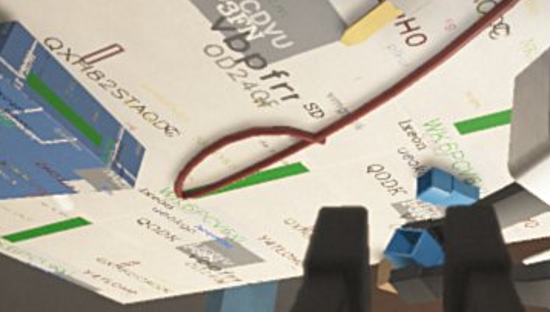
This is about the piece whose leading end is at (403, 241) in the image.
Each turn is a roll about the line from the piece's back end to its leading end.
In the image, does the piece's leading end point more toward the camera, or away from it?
toward
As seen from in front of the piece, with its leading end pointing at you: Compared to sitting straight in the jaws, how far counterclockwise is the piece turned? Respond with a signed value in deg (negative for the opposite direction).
-20
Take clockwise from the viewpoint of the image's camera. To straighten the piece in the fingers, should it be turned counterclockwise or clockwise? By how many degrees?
20° counterclockwise
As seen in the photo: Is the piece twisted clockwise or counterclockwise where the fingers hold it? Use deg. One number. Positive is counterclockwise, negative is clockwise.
-20
